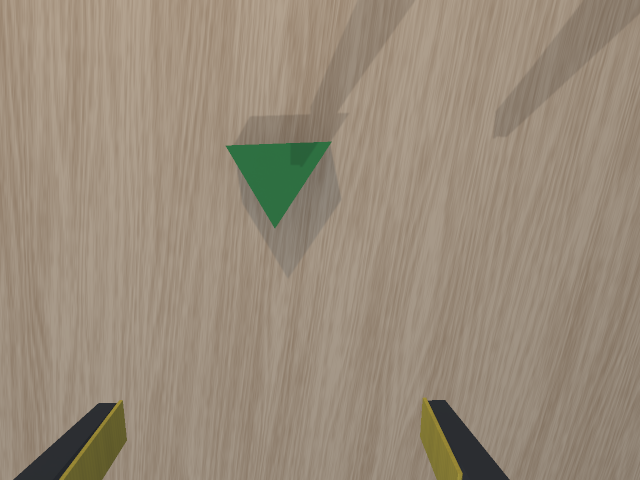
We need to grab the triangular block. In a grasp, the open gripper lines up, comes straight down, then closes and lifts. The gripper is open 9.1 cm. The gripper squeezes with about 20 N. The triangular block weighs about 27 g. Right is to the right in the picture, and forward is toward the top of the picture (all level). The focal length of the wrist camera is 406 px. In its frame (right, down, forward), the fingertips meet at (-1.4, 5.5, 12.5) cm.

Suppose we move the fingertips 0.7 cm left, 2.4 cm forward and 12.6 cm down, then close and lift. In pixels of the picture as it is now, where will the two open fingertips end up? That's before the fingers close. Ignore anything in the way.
(202, 247) and (355, 248)

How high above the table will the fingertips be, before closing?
0.8 cm

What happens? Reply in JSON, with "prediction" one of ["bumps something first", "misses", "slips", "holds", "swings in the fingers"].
{"prediction": "misses"}

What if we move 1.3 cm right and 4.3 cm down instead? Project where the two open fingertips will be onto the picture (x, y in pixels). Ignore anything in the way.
(202, 351) and (422, 350)

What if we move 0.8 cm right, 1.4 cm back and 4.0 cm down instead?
(192, 386) and (412, 384)

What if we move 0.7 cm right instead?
(149, 419) and (444, 416)

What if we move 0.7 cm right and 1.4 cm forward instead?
(144, 377) and (446, 375)

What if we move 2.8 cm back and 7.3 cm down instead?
(196, 373) and (378, 372)

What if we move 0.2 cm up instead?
(122, 423) and (422, 420)
